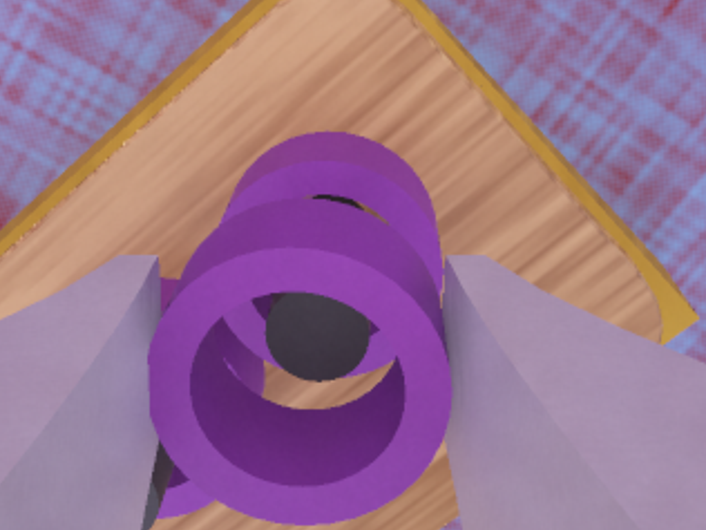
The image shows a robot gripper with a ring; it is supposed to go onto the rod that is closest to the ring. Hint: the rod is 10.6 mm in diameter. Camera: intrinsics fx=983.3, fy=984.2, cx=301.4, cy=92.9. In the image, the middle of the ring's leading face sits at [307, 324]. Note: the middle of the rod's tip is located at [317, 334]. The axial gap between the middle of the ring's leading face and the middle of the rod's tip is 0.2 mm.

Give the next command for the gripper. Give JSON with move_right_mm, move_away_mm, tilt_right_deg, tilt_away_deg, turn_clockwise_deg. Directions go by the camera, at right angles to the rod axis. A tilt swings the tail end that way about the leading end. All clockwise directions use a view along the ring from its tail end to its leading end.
{"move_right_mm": 1.2, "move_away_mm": 1.0, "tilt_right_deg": 0, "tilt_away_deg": 0, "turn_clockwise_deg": 0}
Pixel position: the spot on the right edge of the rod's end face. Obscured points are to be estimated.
[369, 342]
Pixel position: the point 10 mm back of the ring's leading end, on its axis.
[299, 375]
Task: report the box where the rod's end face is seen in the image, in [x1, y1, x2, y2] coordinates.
[265, 285, 369, 381]
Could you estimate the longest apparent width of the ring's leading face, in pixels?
269
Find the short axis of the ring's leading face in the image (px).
245
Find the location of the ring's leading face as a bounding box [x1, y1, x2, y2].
[175, 197, 442, 444]
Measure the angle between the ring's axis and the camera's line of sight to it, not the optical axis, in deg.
27
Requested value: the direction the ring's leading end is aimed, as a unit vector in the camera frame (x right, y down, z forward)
[0.08, -0.24, 0.97]
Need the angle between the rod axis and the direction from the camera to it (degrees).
27
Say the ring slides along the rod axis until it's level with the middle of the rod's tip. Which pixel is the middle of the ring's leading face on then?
[307, 323]
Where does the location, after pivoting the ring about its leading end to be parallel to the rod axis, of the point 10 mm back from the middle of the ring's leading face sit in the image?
[299, 374]
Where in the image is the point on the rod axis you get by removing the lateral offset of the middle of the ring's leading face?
[317, 335]
